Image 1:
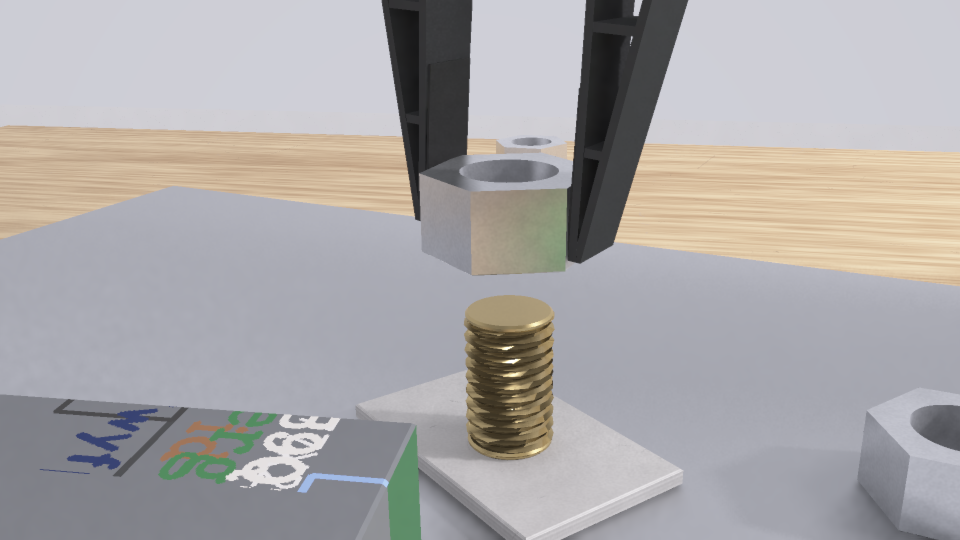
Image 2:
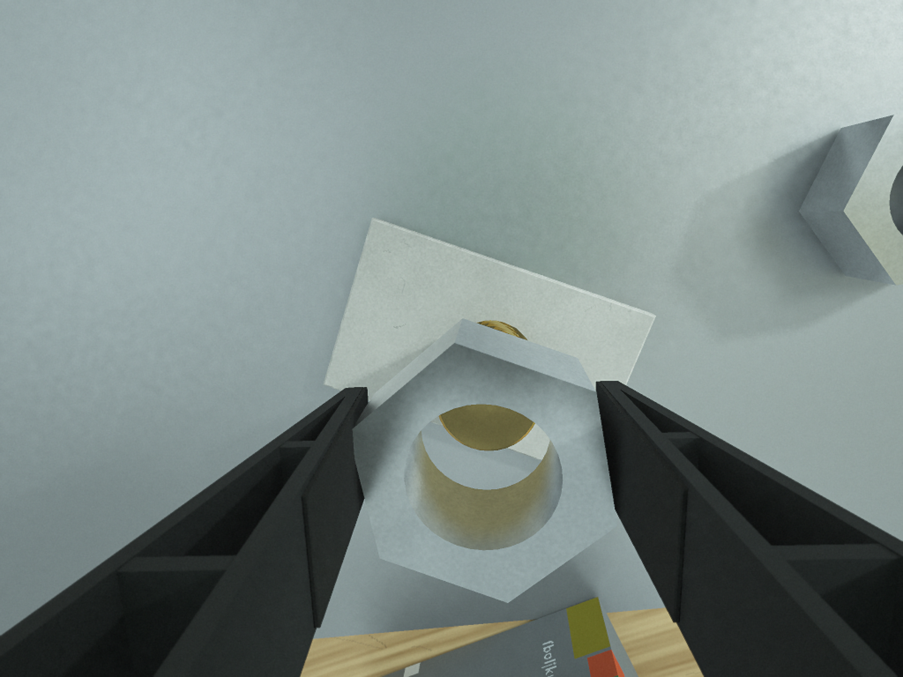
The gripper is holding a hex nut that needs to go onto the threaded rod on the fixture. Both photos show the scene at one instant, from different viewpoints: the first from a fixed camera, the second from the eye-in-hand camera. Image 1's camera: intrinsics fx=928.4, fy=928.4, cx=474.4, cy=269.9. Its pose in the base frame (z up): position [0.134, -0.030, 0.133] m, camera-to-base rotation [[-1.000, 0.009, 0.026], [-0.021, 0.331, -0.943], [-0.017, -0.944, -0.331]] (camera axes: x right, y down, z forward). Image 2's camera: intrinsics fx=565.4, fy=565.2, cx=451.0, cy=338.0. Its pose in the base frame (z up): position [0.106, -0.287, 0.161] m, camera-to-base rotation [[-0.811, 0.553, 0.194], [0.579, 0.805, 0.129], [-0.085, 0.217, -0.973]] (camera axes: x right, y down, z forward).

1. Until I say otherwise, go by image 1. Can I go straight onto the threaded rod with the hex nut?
Yes. It's lined up and straight, so push it straight on.

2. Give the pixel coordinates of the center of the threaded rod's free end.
(509, 309)

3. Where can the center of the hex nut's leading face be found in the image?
(509, 248)

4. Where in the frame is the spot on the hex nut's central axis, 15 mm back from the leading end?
(509, 191)

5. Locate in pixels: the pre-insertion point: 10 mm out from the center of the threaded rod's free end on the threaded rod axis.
(508, 273)

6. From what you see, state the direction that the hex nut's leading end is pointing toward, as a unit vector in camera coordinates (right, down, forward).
[0.01, 0.94, 0.33]

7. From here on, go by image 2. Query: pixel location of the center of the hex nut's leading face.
(485, 430)

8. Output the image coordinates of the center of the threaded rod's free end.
(487, 403)

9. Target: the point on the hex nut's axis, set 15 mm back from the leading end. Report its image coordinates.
(483, 464)

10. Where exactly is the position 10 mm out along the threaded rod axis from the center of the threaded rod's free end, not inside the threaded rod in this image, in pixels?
(486, 419)

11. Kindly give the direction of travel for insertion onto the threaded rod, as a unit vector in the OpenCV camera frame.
[0.08, -0.22, 0.97]

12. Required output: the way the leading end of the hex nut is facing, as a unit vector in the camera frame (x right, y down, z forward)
[0.08, -0.22, 0.97]

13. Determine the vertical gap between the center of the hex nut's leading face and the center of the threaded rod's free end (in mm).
16.6

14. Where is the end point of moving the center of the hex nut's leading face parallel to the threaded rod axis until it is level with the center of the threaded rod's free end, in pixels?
(487, 402)

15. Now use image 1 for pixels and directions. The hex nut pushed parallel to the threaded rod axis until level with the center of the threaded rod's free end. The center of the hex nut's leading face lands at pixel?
(509, 309)
